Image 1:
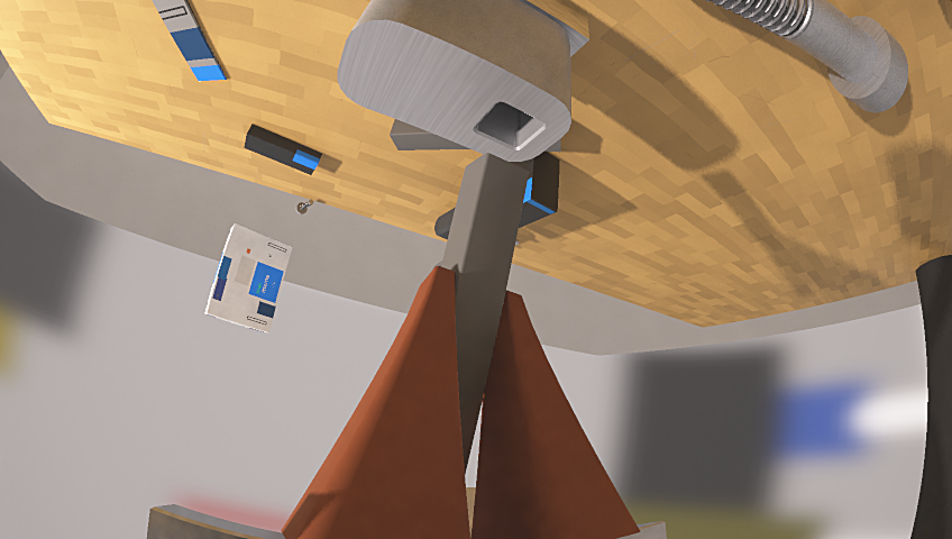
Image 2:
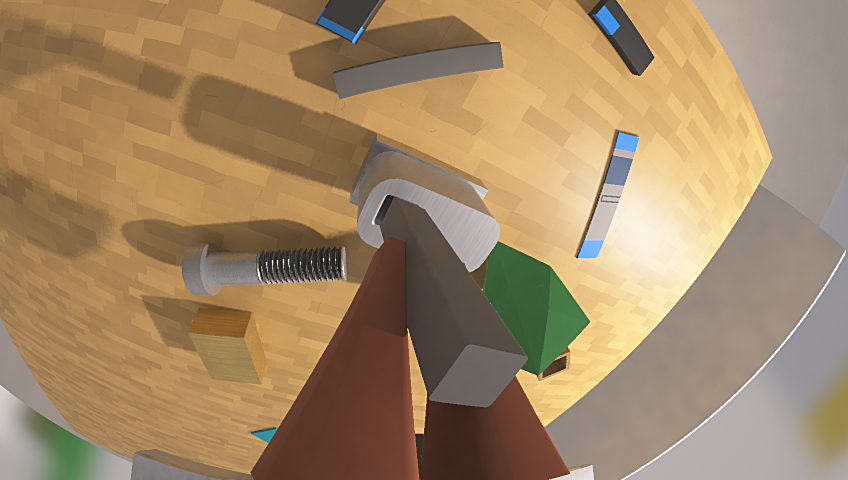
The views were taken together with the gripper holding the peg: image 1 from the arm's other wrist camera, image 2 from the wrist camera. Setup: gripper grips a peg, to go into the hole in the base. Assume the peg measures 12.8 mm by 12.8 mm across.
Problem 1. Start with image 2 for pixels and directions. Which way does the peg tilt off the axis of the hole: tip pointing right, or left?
left

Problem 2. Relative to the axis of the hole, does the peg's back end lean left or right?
right

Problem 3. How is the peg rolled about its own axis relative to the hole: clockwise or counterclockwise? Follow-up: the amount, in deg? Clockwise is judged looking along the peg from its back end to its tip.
clockwise, 2°

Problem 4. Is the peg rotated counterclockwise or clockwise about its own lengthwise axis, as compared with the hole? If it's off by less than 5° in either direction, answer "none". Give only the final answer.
none

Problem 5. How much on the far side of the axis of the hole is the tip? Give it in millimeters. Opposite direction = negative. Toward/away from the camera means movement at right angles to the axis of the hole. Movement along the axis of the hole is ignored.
-4.3

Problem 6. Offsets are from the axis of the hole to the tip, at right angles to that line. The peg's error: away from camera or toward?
Toward the camera.

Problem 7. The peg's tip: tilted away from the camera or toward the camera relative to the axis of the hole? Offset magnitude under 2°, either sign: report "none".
away
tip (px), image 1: (496, 169)
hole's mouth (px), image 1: (508, 127)
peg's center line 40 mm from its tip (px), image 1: (463, 321)
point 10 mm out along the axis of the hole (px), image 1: (504, 157)
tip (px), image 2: (402, 218)
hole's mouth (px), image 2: (395, 215)
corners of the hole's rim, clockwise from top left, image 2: (387, 194), (419, 207), (404, 235), (372, 223)
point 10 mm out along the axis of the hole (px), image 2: (398, 228)
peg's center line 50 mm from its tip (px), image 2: (438, 293)
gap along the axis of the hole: 11.0 mm
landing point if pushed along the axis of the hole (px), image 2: (400, 205)
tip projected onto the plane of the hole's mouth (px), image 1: (501, 137)
